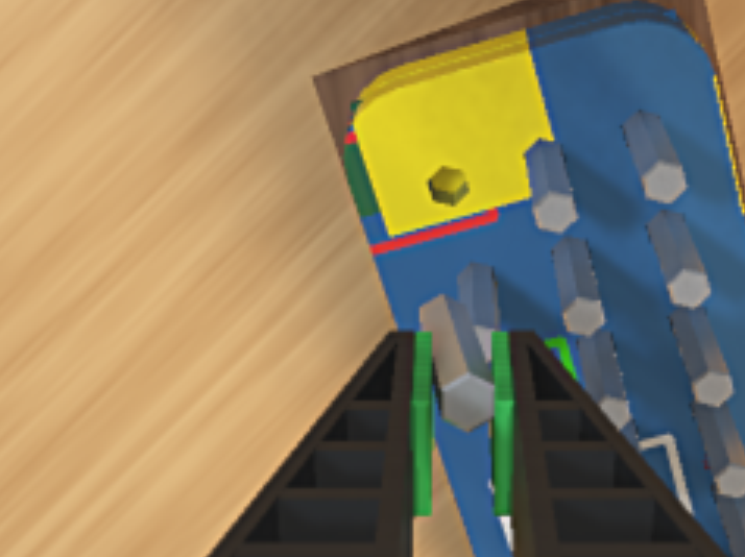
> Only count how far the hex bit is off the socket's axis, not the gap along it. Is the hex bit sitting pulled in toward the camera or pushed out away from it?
Pulled in toward the camera, 2 mm.

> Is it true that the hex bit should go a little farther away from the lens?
Yes

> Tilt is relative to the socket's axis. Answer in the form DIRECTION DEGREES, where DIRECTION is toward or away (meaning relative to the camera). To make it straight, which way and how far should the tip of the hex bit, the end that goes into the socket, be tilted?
toward 8

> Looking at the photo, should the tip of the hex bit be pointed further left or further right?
It should be pointed further right.

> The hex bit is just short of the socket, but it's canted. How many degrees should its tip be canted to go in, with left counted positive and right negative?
-5°

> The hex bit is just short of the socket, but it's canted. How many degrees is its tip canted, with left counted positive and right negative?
+5°

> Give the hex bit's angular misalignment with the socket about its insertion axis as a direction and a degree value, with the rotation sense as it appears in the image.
clockwise 16 deg

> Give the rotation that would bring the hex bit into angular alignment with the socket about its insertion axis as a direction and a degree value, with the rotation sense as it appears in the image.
anticlockwise 16 deg

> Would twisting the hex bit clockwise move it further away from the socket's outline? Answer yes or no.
Yes
